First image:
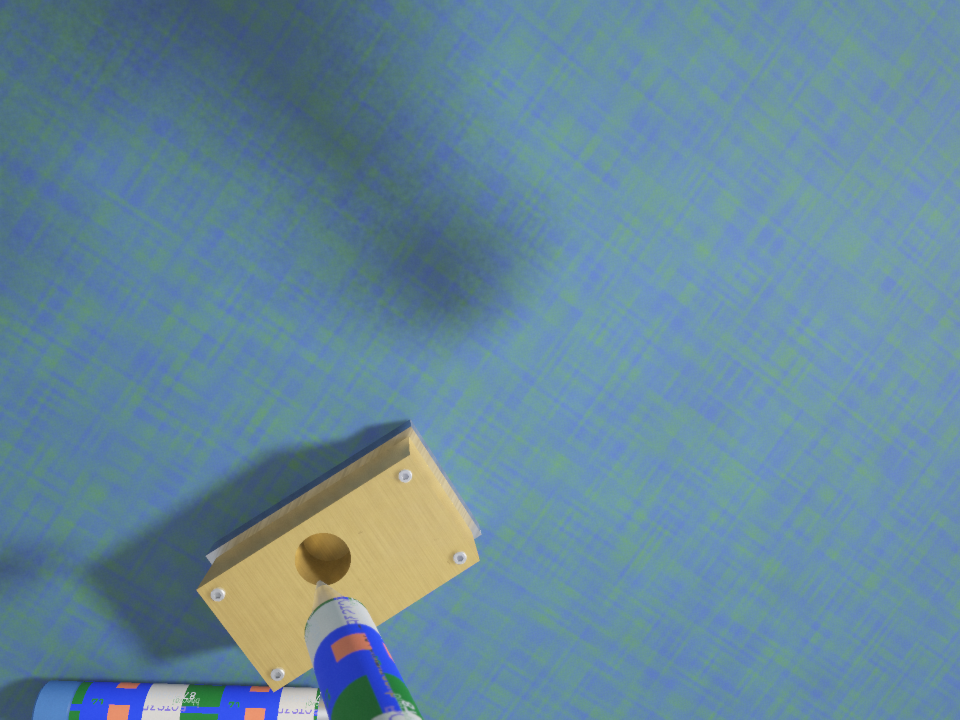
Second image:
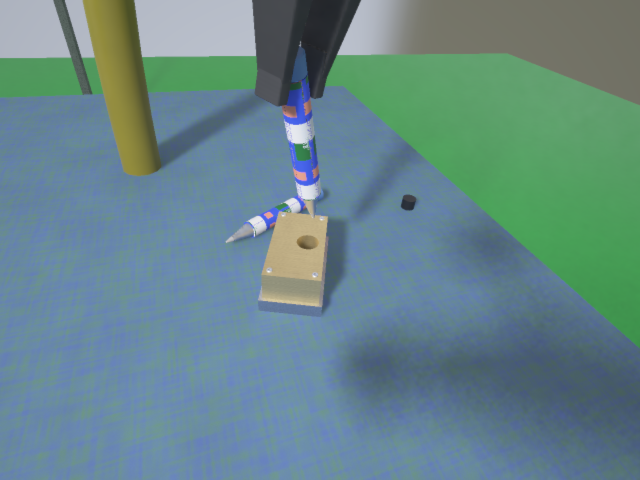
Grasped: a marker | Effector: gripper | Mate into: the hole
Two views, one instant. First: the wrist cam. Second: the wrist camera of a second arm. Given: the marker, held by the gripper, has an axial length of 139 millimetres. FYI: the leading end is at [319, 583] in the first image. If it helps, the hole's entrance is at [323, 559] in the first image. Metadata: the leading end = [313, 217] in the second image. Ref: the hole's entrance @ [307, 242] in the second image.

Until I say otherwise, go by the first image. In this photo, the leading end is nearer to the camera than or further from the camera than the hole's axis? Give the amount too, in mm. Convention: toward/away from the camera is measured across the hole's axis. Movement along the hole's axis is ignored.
6.0 mm nearer

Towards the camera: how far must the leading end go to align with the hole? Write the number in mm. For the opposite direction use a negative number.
-6.0

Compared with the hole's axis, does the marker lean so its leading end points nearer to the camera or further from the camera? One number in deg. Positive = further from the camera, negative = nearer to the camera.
4

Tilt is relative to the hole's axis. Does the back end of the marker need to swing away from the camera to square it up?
Yes

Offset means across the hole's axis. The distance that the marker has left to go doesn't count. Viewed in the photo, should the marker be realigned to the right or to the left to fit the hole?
Left

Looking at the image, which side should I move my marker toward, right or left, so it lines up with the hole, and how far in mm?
Left, 0.8 mm

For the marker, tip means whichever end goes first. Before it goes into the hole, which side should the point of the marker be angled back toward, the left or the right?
It should be angled back toward the right.

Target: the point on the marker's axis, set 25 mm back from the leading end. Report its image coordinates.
[334, 620]

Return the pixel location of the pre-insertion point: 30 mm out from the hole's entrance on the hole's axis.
[312, 598]

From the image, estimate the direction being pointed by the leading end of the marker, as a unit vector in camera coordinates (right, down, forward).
[-0.38, -0.11, 0.92]

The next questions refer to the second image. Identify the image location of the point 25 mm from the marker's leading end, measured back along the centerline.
[310, 196]

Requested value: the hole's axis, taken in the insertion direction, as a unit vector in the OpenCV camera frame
[-0.07, 0.77, 0.63]

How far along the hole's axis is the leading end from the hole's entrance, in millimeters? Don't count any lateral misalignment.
31.3 mm

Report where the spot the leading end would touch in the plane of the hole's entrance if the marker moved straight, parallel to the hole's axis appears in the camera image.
[311, 246]

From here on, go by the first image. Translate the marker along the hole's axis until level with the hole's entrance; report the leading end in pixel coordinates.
[329, 544]
